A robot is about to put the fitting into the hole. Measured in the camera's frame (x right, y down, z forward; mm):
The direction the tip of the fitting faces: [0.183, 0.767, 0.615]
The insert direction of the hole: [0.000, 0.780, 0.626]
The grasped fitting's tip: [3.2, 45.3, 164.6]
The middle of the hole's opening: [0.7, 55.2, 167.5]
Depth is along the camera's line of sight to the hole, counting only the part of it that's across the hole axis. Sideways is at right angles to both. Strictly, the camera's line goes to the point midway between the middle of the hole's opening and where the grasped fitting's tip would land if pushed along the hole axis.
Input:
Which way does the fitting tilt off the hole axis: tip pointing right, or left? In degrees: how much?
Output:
11° right
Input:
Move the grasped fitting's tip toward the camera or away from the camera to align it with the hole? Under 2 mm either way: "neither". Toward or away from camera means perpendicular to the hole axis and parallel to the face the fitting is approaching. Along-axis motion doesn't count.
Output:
Toward
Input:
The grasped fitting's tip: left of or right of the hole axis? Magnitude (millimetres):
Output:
2 mm right
